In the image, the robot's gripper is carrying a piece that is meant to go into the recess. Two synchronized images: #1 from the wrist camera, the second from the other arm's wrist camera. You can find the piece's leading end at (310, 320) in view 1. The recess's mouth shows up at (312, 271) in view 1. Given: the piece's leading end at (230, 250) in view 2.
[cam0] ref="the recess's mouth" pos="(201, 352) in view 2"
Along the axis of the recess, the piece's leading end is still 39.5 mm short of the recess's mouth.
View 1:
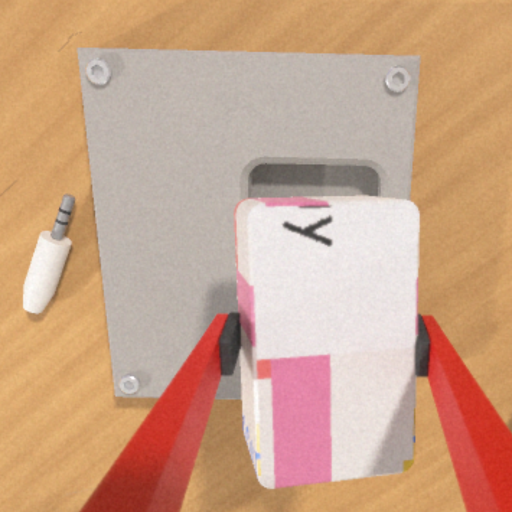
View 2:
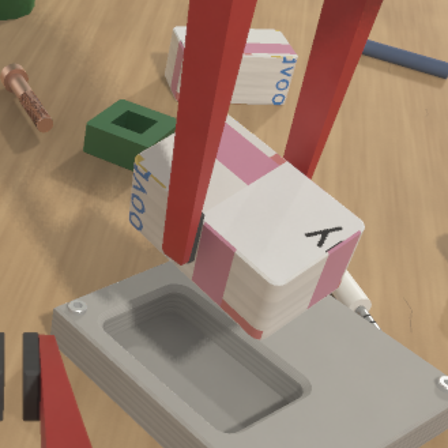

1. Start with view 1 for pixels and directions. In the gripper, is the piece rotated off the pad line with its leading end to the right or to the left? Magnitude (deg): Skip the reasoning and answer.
Left, 14 degrees
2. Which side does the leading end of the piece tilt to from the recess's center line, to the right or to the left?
Left
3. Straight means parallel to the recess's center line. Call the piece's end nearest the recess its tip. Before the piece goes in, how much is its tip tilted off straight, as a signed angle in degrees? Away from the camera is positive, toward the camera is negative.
+10°
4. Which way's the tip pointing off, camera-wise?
Away from the camera.
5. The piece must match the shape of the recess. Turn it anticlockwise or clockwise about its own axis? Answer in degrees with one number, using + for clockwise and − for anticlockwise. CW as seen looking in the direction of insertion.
1
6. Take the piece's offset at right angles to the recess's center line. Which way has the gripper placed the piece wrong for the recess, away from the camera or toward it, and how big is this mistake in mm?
Toward the camera, 0.9 mm.
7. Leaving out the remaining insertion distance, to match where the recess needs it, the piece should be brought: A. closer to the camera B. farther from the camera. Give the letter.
B
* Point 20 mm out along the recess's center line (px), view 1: (311, 295)
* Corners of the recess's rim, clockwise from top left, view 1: (246, 164), (382, 167), (371, 367), (250, 364)
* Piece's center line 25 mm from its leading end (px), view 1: (337, 348)
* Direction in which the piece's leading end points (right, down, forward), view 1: [-0.23, -0.22, 0.95]
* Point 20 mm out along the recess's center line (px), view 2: (214, 302)
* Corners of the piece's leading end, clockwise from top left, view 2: (126, 219), (206, 170), (340, 284), (258, 342)
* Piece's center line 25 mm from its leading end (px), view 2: (246, 190)
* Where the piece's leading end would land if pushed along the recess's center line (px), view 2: (202, 354)
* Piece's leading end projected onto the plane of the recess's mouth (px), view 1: (313, 268)
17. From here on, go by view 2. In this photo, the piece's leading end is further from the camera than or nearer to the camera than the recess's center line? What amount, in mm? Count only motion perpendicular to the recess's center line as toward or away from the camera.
Nearer, 0.7 mm
